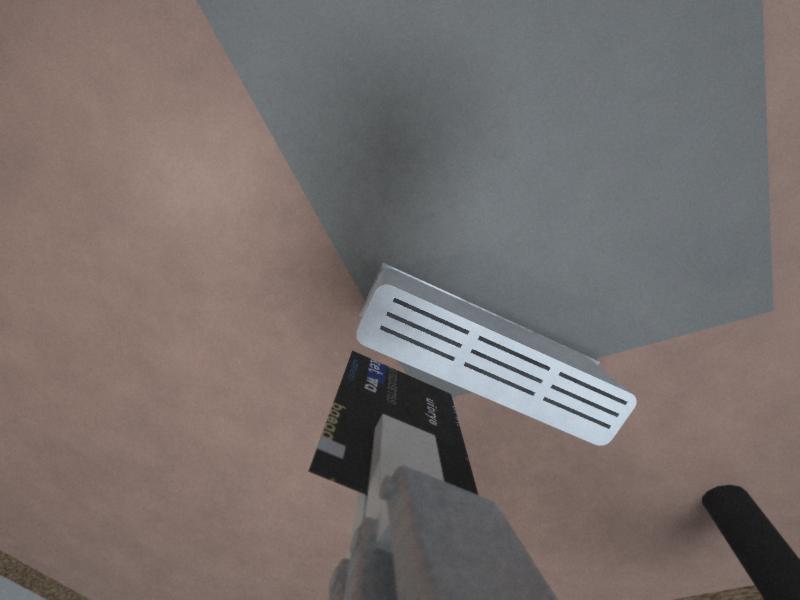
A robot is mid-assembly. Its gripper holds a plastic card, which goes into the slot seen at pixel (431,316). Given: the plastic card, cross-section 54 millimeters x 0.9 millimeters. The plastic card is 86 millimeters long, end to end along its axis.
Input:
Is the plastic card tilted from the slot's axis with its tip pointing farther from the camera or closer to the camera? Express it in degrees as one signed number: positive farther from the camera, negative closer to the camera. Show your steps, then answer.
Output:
If it were straight, the plastic card would be seen about 26° from end-on
It's seen about 24° from end-on
Its rear end leans 26 - 24 = 2° closer to the camera, so its tip points farther from the camera
Final answer: 2
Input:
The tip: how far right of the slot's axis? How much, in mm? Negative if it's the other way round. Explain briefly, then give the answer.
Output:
Tip at (402, 373), slot at (431, 316)
Gap along the axis ≈ 68.3 mm
Pushed straight in, it lands at (401, 327)
Its miss has a component of 31.3 px left
Scale that way ≈ 1.49 px/mm
Offset = 31.3 / 1.49 = 21.0 mm
Final answer: -21.0
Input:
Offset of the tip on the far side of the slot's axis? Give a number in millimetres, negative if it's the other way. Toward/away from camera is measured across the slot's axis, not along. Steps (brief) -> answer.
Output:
Tip at (402, 373), slot at (431, 316)
Gap along the axis ≈ 68.3 mm
Pushed straight in, it lands at (401, 327)
Its miss has a component of 6.8 px farther from the camera
Scale that way ≈ 1.41 px/mm
Offset = 6.8 / 1.41 = 4.8 mm
Final answer: 4.8
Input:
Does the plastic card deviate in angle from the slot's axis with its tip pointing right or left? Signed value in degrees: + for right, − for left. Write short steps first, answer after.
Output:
Tip at (402, 373)
30 mm back along its center line: (402, 403)
If it were straight, that would be at (402, 405)
The difference has a component of 0.0 px left
At about 2.4 px/mm, that's 0.0 / 2.4 = 0.0 mm
Its rear end leans asin(0.0 / 30) = 0° that way
Final answer: 0
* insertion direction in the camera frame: [0.00, -0.26, 0.97]
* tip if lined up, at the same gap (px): (443, 358)
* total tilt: 2°
